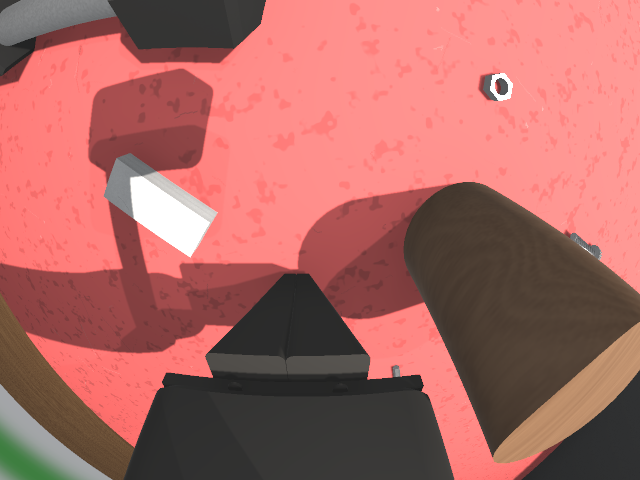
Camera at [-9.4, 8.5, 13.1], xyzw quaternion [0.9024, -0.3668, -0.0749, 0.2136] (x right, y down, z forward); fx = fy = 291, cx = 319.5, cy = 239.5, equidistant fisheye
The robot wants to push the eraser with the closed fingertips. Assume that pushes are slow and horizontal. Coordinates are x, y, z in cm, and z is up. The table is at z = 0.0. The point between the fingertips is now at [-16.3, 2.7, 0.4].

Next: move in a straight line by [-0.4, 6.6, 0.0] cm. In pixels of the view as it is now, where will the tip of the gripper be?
[195, 208]

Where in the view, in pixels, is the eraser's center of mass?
[157, 203]

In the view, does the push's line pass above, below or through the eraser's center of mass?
Above it

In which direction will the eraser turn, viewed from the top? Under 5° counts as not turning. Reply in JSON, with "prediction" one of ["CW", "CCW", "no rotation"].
{"prediction": "CCW"}

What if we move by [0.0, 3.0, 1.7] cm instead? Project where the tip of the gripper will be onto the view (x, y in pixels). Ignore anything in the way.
[247, 268]

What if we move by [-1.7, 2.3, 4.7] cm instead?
[222, 342]

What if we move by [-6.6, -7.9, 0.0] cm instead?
[313, 394]

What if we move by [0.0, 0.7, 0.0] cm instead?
[288, 278]

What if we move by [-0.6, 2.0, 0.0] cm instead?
[262, 269]
